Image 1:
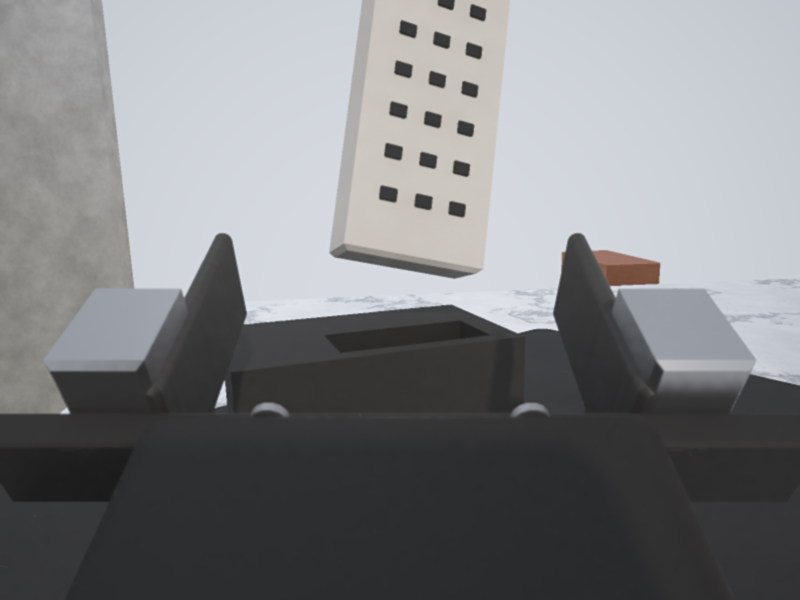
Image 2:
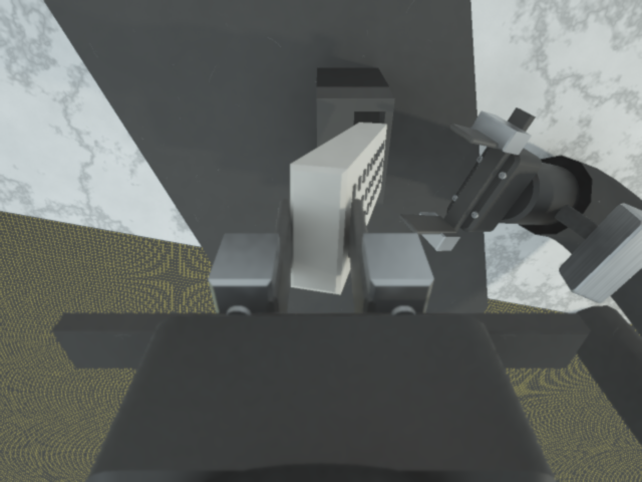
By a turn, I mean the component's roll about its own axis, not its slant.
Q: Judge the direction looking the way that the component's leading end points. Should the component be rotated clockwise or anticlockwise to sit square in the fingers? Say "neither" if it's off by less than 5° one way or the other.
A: neither
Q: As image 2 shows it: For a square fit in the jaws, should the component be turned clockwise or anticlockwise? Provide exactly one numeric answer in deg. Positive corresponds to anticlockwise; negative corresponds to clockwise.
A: +2
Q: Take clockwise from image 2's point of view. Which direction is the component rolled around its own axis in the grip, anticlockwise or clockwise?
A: Clockwise
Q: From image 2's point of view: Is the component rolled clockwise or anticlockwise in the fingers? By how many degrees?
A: 2° clockwise
